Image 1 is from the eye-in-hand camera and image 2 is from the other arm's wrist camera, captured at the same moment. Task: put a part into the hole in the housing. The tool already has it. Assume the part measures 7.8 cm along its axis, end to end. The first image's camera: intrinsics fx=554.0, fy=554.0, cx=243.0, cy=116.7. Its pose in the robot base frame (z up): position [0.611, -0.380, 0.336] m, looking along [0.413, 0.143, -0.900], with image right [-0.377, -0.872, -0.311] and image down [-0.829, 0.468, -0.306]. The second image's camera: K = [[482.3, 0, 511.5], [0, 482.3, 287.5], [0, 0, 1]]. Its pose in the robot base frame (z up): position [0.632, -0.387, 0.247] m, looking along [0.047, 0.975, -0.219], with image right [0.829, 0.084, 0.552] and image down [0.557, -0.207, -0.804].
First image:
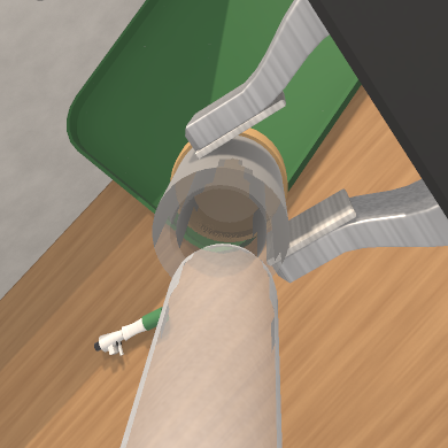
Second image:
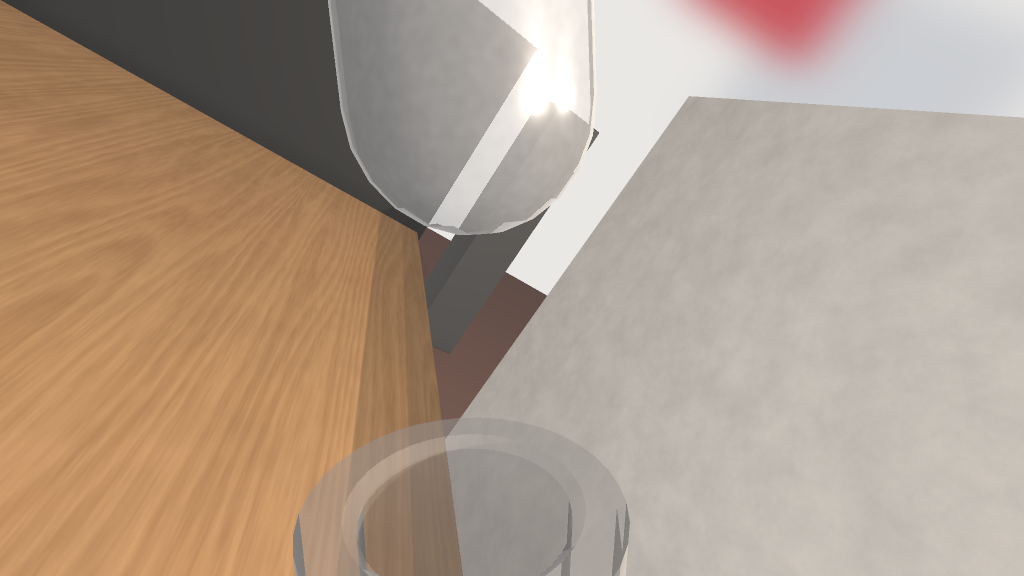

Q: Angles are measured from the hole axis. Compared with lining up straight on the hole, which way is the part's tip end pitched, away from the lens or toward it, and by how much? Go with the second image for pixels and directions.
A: Toward the lens, 4°
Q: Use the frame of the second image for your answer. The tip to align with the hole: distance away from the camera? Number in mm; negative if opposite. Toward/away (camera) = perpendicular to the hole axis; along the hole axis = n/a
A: +5
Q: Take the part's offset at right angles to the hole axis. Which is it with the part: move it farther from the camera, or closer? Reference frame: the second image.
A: Move it farther from the camera, 5 mm.
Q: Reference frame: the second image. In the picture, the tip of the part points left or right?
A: right
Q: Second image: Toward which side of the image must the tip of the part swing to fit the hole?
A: Left
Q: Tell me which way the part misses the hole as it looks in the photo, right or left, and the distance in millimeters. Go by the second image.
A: Right, 1 millimeter
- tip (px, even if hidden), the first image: (226, 271)
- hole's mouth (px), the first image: (220, 234)
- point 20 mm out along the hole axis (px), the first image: (214, 274)
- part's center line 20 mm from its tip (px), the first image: (216, 346)
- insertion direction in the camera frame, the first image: [0.02, -0.17, 0.98]
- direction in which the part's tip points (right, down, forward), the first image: [0.04, -0.27, 0.96]
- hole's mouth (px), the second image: (466, 498)
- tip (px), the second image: (480, 232)
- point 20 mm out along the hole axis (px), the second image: (463, 301)
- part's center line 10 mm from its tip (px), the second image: (469, 92)
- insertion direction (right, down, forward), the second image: [-0.01, 0.97, 0.25]
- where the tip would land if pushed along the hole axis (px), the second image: (481, 531)
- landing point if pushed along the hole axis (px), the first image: (232, 217)
